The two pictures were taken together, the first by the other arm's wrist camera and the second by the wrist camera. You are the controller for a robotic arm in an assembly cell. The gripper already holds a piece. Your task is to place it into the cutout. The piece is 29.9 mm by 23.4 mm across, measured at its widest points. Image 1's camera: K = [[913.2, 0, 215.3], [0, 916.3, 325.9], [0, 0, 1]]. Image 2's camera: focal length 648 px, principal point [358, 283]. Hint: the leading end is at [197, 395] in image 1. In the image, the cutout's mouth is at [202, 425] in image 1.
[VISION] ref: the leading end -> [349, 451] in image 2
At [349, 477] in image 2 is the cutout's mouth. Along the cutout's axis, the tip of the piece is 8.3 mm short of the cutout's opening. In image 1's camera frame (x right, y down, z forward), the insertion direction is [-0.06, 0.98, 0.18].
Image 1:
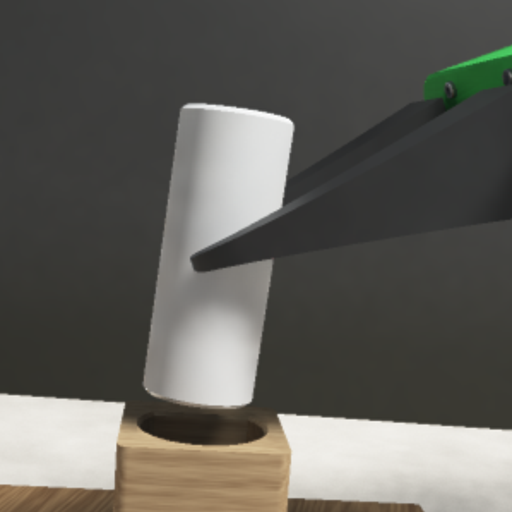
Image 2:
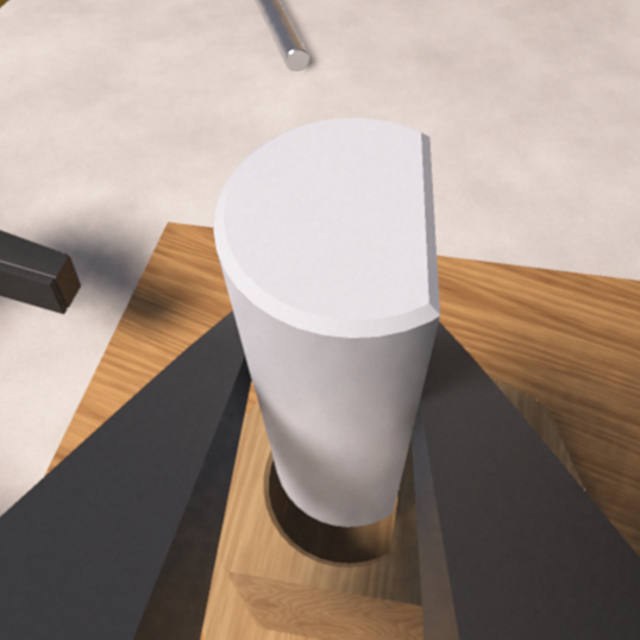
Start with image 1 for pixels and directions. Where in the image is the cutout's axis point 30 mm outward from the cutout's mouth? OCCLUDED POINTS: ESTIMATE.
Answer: [209, 316]
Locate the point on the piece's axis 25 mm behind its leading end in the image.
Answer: [210, 304]
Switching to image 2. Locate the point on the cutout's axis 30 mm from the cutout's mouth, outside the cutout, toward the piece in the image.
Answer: [347, 409]
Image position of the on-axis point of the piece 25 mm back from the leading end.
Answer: [350, 401]
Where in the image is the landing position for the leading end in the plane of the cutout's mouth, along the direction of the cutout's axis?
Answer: [350, 467]
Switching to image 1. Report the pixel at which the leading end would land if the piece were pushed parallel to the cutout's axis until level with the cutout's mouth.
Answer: [195, 425]
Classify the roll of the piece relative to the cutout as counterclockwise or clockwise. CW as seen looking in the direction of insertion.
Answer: counterclockwise
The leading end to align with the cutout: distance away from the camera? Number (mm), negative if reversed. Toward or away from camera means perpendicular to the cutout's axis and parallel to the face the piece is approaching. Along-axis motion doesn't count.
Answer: 0.2
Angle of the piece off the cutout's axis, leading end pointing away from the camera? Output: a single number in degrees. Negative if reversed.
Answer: -2
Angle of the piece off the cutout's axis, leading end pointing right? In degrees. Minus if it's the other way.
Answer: -5
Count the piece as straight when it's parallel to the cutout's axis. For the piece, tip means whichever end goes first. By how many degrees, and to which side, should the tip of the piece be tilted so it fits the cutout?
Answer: 5° to the right
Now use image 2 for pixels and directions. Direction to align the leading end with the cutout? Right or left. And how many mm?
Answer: 0.3 mm left
